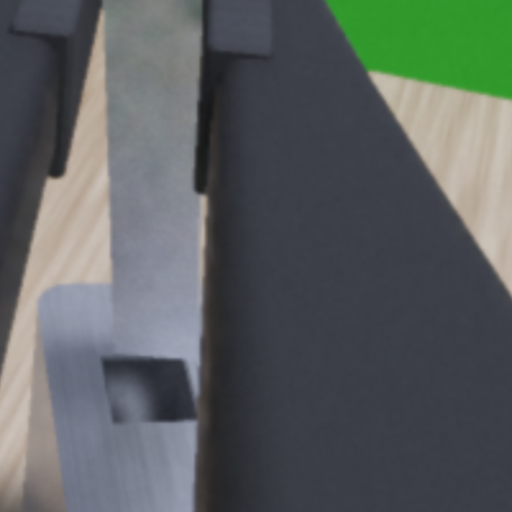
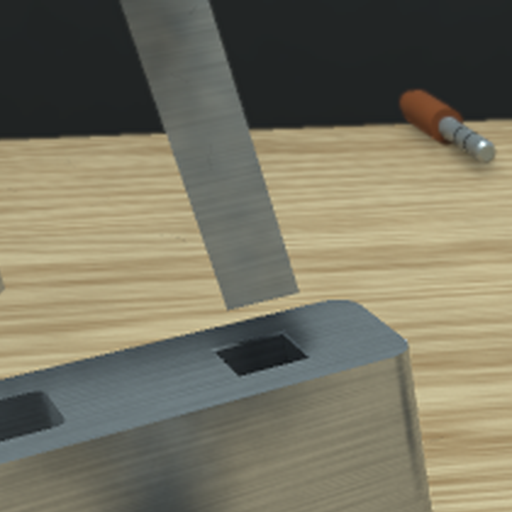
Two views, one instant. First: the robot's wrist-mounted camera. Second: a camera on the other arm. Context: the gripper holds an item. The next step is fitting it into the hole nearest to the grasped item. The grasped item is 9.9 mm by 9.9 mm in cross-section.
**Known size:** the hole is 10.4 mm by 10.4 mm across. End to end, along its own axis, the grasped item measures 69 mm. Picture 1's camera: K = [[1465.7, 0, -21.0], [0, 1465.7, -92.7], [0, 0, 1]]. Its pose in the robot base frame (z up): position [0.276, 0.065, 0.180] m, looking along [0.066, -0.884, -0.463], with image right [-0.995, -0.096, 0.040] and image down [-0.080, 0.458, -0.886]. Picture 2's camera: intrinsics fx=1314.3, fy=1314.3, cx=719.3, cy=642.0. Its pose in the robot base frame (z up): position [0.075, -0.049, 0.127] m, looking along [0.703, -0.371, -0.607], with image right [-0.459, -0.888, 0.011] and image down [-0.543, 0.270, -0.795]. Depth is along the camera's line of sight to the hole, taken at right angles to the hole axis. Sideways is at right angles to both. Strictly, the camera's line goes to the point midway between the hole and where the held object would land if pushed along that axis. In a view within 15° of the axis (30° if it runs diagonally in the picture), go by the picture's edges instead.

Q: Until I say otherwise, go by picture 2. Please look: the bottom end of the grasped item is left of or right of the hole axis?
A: Right

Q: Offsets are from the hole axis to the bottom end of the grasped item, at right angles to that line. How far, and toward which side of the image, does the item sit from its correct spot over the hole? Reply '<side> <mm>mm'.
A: right 1.5mm

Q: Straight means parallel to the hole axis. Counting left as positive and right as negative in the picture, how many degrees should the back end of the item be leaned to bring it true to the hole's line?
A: -6°

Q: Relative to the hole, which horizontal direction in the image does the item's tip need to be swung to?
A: Left

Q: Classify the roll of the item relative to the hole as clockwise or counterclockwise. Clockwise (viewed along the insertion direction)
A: Clockwise

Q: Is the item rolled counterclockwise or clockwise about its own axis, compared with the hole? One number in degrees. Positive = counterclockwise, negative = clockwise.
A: -14

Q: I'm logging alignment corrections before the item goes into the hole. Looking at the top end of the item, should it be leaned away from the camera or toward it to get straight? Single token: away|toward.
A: toward

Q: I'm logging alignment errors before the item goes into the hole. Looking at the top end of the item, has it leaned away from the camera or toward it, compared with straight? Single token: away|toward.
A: away
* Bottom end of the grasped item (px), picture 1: [157, 324]
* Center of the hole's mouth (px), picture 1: [149, 388]
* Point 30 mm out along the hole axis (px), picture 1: [174, 196]
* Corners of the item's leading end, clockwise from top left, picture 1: [120, 290], [200, 296], [196, 360], [113, 353]
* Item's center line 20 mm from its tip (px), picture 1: [157, 205]
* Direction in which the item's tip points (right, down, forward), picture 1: [0.07, 0.84, 0.54]
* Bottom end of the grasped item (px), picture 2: [259, 291]
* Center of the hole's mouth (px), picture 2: [261, 353]
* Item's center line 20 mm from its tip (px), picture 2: [211, 145]
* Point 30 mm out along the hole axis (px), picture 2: [215, 140]
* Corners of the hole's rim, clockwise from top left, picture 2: [213, 349], [282, 332], [310, 356], [239, 375]
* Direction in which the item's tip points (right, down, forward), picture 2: [0.12, 0.82, 0.57]
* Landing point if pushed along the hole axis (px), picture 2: [272, 351]
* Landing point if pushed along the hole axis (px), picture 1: [150, 379]

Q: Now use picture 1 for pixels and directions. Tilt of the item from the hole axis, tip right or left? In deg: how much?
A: 5 deg right

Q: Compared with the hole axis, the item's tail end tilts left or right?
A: Left
